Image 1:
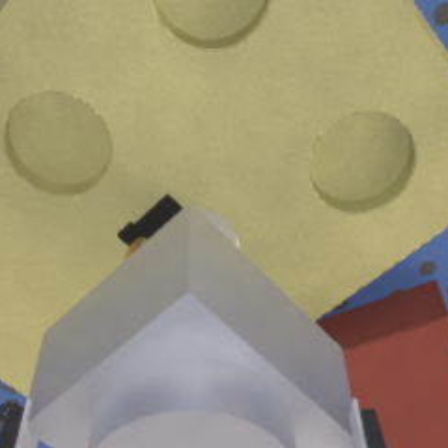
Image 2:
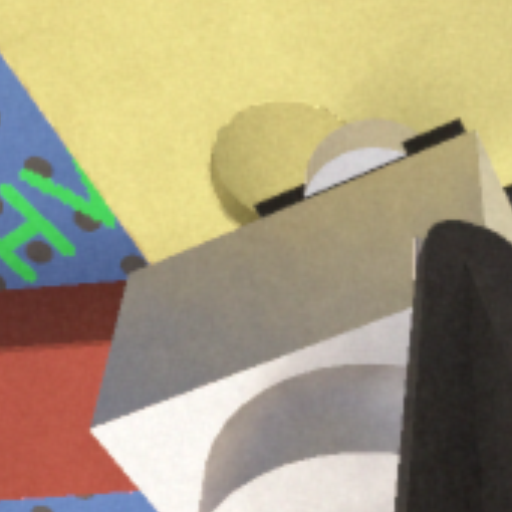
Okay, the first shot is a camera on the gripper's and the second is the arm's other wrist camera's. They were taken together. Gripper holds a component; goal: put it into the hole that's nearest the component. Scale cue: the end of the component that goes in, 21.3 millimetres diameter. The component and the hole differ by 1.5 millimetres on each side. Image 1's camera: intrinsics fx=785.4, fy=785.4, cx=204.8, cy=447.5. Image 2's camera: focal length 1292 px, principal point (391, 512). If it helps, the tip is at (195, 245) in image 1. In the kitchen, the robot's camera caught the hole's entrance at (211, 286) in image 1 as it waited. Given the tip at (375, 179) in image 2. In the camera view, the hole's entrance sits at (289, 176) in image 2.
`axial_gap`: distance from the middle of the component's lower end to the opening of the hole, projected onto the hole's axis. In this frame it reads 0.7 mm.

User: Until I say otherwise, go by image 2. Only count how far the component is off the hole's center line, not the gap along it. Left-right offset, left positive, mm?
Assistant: -13.2 mm
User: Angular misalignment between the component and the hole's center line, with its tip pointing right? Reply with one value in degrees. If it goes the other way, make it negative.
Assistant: 0
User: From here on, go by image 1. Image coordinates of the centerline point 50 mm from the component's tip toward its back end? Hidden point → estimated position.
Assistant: (193, 372)
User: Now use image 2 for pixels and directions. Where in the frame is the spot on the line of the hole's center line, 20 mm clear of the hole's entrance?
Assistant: (281, 249)
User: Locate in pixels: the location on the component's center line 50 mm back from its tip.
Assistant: (371, 389)
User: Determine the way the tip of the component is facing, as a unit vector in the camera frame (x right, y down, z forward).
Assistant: [0.00, -0.71, 0.71]
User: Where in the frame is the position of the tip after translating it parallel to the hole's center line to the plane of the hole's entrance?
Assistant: (375, 177)
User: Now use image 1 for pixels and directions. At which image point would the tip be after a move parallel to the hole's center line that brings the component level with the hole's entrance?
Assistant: (195, 243)
